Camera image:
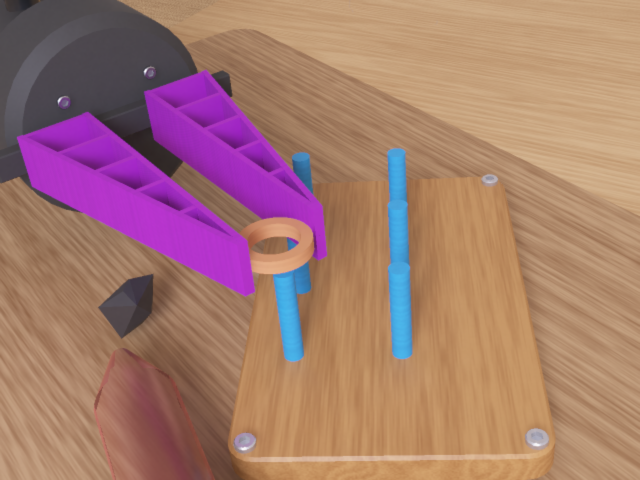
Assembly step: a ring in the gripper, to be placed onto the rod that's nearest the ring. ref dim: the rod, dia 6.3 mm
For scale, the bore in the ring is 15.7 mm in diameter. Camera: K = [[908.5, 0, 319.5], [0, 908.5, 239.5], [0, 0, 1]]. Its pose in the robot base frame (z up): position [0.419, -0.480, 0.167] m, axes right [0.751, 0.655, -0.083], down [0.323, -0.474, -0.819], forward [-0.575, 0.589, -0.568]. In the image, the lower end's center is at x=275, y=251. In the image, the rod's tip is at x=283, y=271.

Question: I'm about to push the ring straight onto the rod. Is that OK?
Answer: Yes. It's lined up and straight, so guide it straight on.
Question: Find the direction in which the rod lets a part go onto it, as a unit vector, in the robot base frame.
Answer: [0.00, 0.00, -1.00]
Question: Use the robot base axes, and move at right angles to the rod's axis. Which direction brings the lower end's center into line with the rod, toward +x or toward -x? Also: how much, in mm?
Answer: +x, 1.4 mm
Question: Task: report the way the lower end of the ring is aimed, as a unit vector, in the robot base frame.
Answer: [0.00, 0.00, -1.00]
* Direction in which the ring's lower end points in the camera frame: [0.08, 0.82, 0.57]
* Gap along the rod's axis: 7.0 mm
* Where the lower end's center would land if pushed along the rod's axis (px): x=278, y=270
